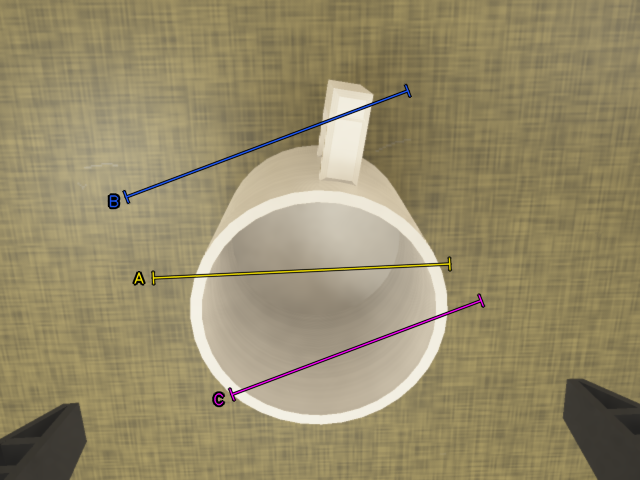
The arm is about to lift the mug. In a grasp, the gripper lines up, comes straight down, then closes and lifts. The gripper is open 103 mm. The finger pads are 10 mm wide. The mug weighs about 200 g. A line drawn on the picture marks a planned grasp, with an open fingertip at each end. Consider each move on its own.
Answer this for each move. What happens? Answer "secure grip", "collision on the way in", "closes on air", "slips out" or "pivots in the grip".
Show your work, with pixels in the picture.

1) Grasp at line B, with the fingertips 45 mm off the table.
Open fingertips: (126, 196) and (407, 90)
Way in: clear.
The fingers overlap it by 22 mm from their tips.
Width at the pads: 14 mm
Once gripped, the pads press on it head-on.
Weight: about 200 g
Center of mass: (319, 248), 53 mm horizontally from the middle of where it's gripped
The pads can hold that.
Answer: secure grip

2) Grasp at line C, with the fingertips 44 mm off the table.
Open fingertips: (231, 394) and (481, 300)
Way in: clear.
The fingers overlap it by 35 mm from their tips.
They meet a corner or a slope.
That's too steep for friction to hold.
Answer: slips out
